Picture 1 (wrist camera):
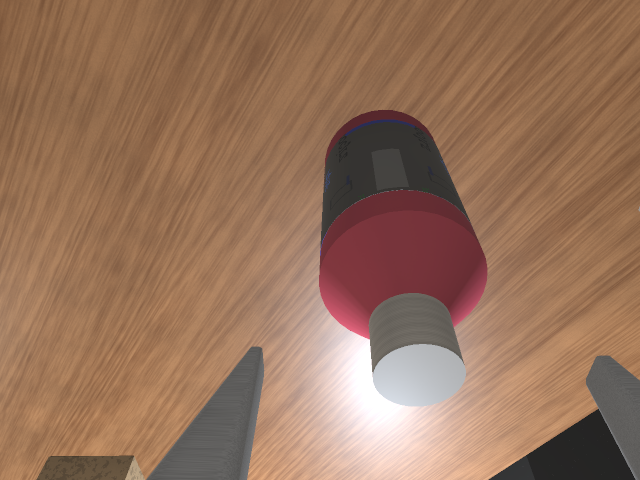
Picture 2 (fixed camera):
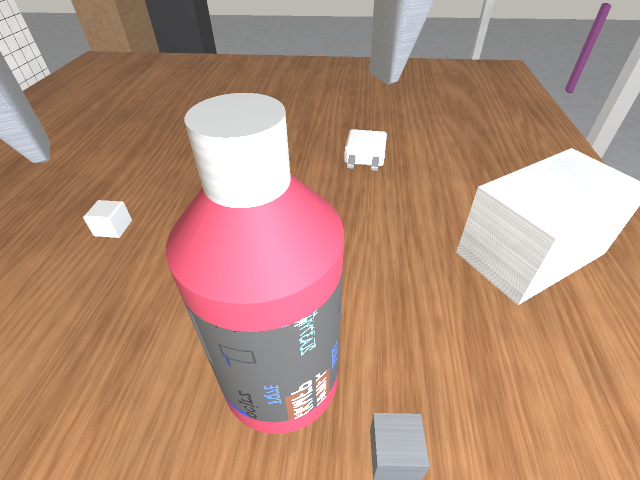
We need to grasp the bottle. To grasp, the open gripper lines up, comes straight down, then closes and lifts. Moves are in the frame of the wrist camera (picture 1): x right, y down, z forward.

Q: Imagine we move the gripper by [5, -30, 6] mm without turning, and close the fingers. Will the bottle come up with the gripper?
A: No.

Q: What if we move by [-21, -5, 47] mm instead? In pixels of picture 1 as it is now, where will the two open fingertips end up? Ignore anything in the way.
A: [224, 318] and [470, 324]

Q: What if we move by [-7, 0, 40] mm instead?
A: [256, 334] and [513, 340]

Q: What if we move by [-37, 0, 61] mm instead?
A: [192, 324] and [422, 330]
